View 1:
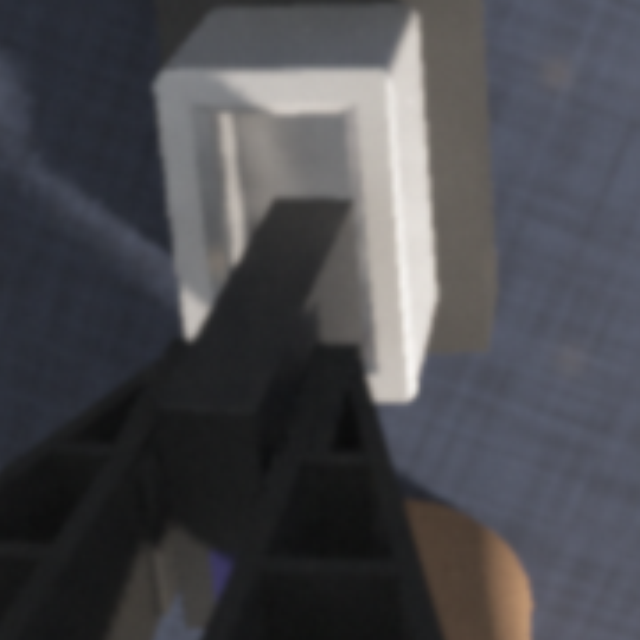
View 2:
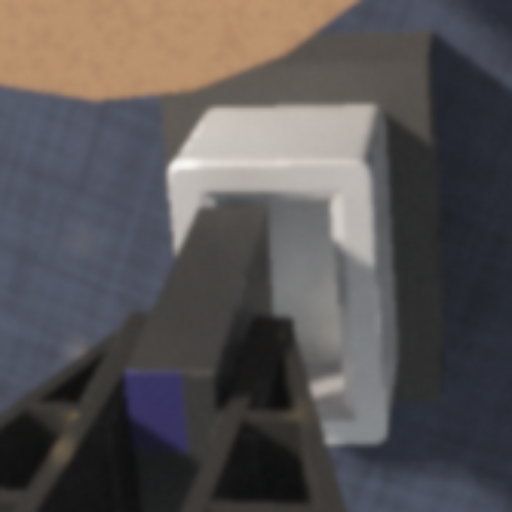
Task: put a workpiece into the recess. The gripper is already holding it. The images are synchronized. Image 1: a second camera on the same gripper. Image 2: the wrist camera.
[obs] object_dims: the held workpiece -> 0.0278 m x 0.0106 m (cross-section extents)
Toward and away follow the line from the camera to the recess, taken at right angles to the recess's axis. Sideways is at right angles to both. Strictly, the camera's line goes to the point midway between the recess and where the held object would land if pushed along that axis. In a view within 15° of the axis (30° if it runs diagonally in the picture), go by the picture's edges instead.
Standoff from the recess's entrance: 5.0 mm
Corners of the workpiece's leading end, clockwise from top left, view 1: (274, 195), (355, 198), (366, 389), (289, 385)

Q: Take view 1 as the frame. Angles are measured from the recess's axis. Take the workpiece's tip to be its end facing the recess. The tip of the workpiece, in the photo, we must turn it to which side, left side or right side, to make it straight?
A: left

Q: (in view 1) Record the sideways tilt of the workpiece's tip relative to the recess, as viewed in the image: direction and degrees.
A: Right, 2°
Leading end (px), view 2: (238, 291)
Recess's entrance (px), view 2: (279, 309)

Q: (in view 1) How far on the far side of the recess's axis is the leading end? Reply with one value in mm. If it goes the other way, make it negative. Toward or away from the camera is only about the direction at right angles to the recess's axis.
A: 2.5

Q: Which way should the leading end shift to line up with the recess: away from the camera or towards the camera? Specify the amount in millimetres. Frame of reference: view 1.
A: Towards, 2.5 mm
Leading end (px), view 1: (321, 294)
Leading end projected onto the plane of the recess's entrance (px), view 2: (243, 279)

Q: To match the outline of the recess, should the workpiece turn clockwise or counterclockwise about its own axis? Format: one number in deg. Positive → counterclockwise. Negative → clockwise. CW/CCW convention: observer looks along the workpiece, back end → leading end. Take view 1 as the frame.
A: 1
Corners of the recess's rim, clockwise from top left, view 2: (212, 204), (329, 202), (343, 409), (232, 409)
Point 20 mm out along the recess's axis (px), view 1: (256, 308)

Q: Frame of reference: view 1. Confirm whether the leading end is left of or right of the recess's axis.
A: Right

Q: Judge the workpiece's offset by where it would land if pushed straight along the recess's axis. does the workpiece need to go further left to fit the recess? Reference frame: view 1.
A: yes
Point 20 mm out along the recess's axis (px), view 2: (260, 365)
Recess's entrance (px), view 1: (285, 243)
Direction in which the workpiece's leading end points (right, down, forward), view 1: [0.04, -0.28, 0.96]
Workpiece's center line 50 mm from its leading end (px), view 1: (232, 494)
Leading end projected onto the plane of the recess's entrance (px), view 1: (327, 278)
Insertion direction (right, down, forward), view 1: [0.01, -0.28, 0.96]

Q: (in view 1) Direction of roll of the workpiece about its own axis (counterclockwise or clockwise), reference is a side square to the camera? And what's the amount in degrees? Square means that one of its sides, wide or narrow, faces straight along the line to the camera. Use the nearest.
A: Counterclockwise, 25°
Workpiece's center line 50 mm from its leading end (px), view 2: (187, 451)

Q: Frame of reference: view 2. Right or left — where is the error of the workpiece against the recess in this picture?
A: Left

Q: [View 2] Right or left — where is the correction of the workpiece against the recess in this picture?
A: Right
